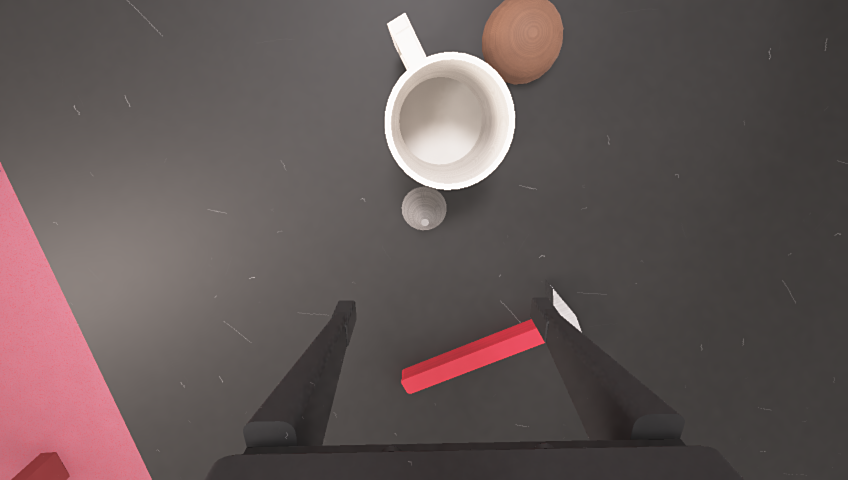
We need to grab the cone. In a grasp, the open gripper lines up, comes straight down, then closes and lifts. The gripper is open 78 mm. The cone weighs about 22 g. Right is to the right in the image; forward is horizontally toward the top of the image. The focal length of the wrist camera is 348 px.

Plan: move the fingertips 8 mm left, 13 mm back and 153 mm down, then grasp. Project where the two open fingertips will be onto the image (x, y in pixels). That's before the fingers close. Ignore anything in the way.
(377, 231) and (467, 229)

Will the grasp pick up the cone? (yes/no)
no

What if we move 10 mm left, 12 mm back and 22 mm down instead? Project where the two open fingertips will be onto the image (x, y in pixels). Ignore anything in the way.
(344, 307) and (495, 305)

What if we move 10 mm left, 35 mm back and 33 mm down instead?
(352, 333) and (490, 331)

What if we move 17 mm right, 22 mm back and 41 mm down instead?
(400, 306) and (534, 303)

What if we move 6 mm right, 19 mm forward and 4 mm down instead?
(369, 266) and (546, 263)

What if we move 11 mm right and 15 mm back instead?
(382, 338) and (551, 336)

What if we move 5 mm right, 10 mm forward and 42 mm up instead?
(347, 350) and (586, 346)

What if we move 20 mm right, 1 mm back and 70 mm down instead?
(407, 254) and (529, 252)

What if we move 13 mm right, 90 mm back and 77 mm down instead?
(399, 362) and (504, 360)
